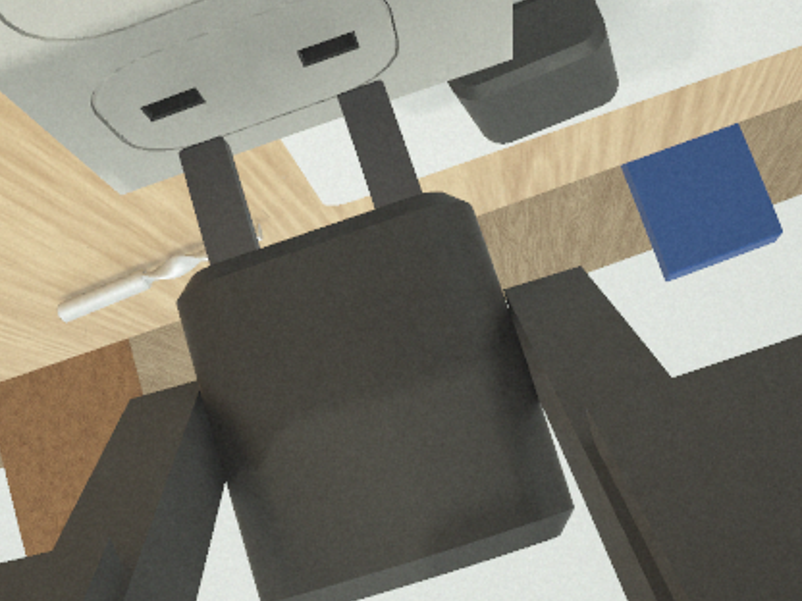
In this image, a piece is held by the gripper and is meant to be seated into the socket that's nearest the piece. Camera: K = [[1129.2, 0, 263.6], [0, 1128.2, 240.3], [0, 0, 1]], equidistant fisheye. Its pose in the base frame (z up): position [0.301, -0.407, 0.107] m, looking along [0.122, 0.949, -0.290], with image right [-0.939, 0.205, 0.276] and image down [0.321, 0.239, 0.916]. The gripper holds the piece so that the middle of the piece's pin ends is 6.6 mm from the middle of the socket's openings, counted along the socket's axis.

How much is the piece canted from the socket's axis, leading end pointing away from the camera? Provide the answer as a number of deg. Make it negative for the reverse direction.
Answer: 0
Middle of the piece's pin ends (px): (281, 118)
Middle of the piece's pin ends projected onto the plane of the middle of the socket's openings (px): (267, 75)
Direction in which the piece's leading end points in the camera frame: [-0.28, -0.92, 0.29]

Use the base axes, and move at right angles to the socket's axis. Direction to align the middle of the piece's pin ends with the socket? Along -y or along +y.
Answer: -y

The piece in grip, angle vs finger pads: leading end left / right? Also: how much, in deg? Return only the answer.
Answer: 2° left
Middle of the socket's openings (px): (250, 77)

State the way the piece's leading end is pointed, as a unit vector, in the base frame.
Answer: [0.00, 0.00, -1.00]

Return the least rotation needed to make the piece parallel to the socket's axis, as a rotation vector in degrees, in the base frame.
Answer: [0, 0, 0]

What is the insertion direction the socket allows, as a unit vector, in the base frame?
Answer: [0.00, 0.00, -1.00]

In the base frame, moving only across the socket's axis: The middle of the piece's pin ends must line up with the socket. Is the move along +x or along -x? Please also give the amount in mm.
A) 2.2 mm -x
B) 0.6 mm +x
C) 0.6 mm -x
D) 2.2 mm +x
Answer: D

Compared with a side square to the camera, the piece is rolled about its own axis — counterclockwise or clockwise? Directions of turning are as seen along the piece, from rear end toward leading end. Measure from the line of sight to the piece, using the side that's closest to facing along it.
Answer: Counterclockwise

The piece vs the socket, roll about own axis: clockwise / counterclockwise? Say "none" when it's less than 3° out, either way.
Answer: none
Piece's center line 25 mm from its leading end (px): (337, 295)

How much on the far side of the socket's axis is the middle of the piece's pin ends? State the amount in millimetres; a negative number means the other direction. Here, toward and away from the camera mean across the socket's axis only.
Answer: +1.1

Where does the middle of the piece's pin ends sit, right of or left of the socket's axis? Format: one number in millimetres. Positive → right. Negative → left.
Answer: +2.3

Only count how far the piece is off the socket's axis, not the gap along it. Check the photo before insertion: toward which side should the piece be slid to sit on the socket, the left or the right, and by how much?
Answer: The left, 2.3 mm
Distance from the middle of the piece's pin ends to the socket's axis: 2.5 mm
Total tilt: 0°
